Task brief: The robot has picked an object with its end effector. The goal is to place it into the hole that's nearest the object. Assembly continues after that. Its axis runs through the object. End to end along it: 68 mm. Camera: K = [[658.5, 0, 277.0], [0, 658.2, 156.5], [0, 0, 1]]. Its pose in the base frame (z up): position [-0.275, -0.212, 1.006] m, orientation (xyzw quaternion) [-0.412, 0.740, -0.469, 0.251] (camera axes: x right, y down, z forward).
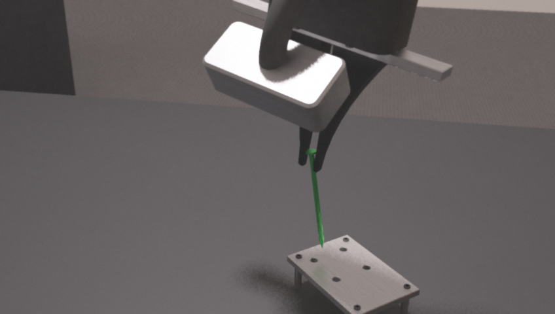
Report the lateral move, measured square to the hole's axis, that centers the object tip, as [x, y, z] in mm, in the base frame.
[-0.3, 6.6, 0.0]

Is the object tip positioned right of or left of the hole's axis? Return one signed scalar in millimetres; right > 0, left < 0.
5.1

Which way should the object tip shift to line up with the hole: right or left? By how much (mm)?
5.1 mm left

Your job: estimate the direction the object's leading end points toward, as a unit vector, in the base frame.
[-0.12, -0.09, -0.99]

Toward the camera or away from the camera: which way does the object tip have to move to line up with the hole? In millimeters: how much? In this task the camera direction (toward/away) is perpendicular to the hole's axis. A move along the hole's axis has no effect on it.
4.3 mm toward

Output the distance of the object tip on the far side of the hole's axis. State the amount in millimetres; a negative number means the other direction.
4.3

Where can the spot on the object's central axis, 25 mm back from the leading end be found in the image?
(318, 213)

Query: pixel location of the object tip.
(322, 247)

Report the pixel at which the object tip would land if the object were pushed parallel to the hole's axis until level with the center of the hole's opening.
(321, 256)

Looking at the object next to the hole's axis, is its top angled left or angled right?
Left

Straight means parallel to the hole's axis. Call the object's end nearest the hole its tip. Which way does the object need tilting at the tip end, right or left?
Left

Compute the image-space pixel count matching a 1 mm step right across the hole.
1.5

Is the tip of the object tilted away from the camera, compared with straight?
No

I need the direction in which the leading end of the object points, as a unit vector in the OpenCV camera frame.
[0.13, 0.92, 0.38]

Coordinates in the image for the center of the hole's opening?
(313, 259)

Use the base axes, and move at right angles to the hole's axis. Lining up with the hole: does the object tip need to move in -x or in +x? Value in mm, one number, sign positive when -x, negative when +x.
0.3

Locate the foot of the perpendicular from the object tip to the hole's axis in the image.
(314, 251)
